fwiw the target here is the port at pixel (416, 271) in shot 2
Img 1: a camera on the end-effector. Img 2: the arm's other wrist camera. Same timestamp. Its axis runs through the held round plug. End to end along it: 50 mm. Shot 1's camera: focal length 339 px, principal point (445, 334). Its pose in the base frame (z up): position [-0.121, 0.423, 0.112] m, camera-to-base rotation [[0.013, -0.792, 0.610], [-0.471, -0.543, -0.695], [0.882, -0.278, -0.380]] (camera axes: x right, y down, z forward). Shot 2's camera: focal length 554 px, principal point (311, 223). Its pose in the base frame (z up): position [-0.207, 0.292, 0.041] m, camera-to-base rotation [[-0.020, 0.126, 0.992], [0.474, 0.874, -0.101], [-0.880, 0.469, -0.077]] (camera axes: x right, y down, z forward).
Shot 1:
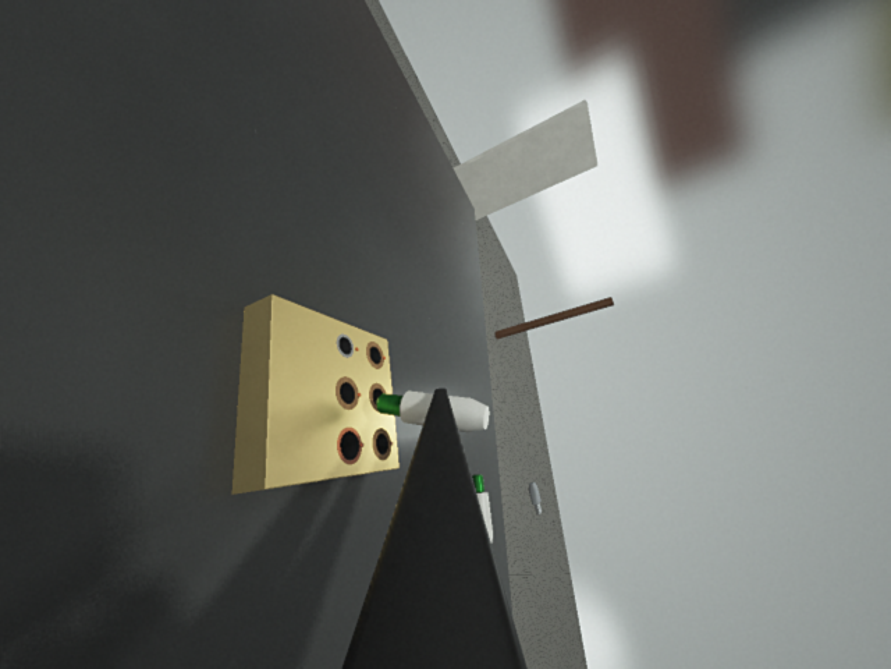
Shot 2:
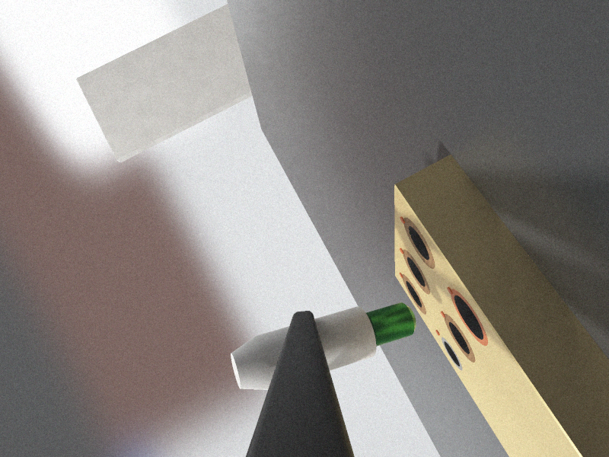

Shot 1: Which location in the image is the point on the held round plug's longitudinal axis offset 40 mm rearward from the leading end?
(463, 414)
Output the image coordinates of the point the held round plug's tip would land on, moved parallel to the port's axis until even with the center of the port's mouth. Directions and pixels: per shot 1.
(363, 407)
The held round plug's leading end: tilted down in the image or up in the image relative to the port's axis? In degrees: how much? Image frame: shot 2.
Down, 11 deg
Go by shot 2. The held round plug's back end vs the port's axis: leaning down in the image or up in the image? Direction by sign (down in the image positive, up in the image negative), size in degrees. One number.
-11
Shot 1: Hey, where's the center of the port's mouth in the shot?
(378, 397)
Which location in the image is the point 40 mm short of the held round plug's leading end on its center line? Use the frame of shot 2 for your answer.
(273, 359)
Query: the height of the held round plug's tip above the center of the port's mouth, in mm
9.7 mm
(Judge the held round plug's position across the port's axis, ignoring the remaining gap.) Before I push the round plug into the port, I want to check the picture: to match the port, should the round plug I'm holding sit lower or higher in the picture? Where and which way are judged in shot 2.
higher
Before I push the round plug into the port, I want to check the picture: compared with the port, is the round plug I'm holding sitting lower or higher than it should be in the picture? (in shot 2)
lower
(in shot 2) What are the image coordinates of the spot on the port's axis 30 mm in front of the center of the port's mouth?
(327, 320)
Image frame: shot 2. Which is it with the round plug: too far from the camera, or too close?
Too close to the camera, 8.4 mm.
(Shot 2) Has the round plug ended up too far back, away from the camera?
No
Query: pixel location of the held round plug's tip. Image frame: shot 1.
(380, 403)
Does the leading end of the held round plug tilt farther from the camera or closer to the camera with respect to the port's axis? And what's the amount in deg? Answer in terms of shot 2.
Farther, 15 deg
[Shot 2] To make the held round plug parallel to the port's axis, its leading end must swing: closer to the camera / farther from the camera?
Closer
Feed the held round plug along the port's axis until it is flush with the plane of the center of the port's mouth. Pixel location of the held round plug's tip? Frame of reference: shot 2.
(440, 300)
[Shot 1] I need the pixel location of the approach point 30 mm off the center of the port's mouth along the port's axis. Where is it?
(429, 384)
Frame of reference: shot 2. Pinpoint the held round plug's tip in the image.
(410, 317)
